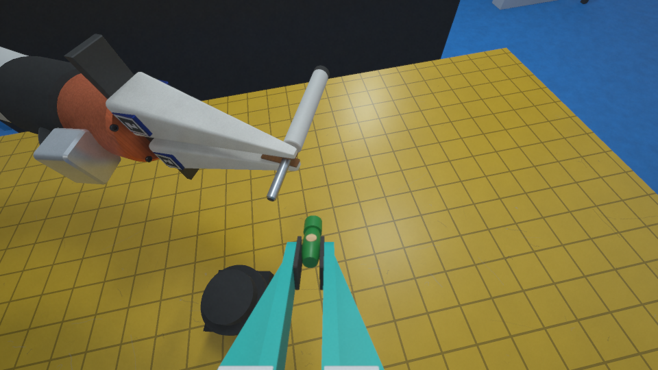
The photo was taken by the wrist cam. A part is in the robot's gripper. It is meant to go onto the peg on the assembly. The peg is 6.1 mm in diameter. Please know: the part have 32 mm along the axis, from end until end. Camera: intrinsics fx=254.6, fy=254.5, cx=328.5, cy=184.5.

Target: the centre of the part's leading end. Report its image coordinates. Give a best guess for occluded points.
[313, 222]
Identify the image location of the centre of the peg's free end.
[270, 199]
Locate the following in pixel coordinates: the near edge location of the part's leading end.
[315, 215]
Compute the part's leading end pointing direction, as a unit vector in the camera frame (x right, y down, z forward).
[0.00, -0.50, 0.86]
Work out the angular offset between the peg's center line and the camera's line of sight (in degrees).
68°
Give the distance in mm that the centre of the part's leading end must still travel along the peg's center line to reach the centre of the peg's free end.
3.7 mm
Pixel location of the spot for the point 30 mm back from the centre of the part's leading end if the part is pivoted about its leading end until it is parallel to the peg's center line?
[298, 271]
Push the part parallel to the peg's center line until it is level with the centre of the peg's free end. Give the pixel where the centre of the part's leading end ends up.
[315, 216]
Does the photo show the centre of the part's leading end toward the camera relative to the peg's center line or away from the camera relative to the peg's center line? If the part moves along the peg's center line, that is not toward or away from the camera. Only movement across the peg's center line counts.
Away
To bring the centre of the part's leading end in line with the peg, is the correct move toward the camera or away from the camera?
Toward
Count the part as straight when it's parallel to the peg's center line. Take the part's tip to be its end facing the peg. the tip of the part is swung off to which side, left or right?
left
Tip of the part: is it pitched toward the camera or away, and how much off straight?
Away, 32°
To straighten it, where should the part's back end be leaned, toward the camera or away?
It should be leaned away from the camera.
